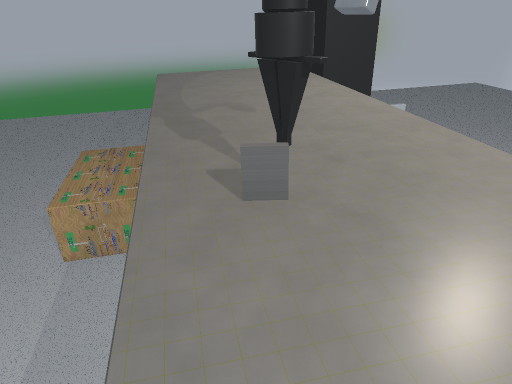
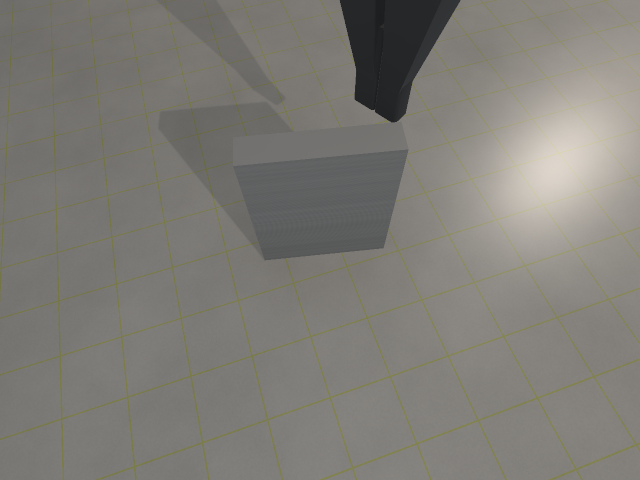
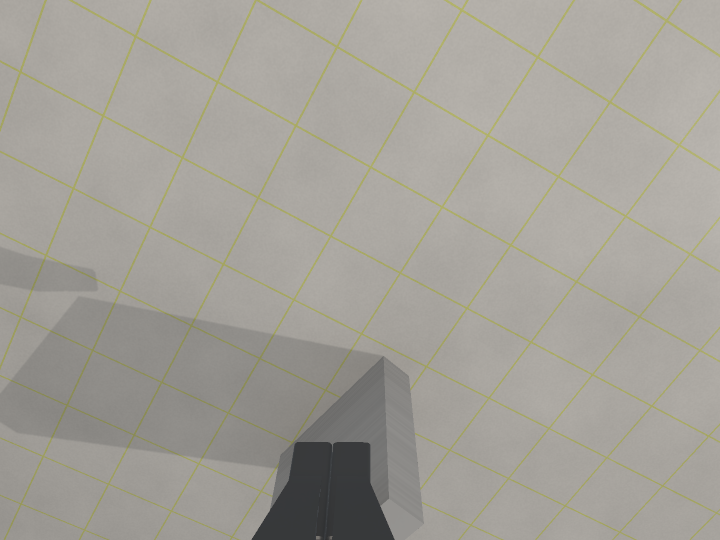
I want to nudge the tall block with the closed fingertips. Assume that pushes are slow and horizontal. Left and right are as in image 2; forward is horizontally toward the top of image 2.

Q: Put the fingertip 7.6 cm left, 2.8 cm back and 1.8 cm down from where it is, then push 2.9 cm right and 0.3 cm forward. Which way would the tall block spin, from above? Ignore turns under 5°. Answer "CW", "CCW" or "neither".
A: neither
